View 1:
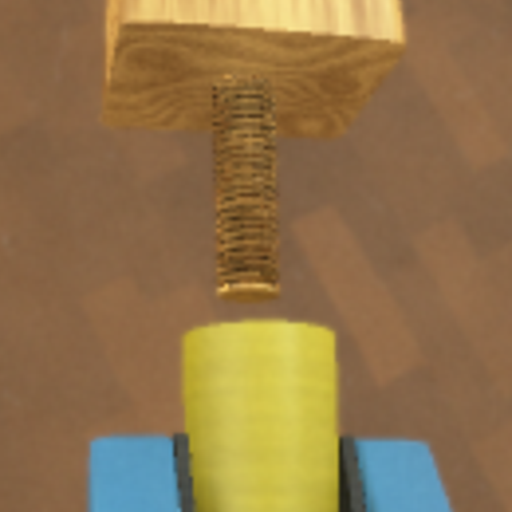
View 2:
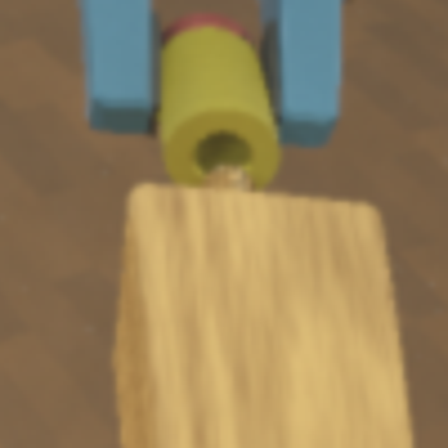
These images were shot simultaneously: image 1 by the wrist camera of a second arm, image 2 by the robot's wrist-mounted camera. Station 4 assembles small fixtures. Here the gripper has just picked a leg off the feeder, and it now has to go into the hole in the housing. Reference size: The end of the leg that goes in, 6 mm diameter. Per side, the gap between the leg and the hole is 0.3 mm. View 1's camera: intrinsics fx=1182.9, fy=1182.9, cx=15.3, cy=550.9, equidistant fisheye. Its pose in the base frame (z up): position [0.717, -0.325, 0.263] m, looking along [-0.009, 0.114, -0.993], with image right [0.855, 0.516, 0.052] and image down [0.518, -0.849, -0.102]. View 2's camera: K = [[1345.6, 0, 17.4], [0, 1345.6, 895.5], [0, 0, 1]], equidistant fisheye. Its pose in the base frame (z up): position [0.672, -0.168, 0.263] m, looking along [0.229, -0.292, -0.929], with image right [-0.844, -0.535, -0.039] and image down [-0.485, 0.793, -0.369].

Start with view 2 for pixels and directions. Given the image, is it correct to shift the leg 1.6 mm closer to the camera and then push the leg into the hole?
Yes. It's already straight, so go ahead.
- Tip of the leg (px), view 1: (248, 296)
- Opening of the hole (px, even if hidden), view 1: (258, 336)
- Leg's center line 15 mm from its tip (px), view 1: (244, 138)
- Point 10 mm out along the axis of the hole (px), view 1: (255, 227)
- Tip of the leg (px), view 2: (228, 185)
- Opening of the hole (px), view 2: (222, 156)
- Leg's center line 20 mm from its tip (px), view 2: (241, 288)
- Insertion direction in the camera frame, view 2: [0.02, -0.89, 0.45]
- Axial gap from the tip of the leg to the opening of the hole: 4.0 mm
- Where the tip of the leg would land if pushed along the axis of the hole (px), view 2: (225, 167)
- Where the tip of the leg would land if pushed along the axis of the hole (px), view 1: (249, 340)
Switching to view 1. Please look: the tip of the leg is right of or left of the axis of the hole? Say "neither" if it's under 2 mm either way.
neither
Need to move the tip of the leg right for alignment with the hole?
Yes
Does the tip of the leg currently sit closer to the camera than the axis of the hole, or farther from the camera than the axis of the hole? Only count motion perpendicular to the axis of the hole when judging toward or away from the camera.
Farther
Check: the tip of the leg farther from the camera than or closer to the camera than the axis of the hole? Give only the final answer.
Farther
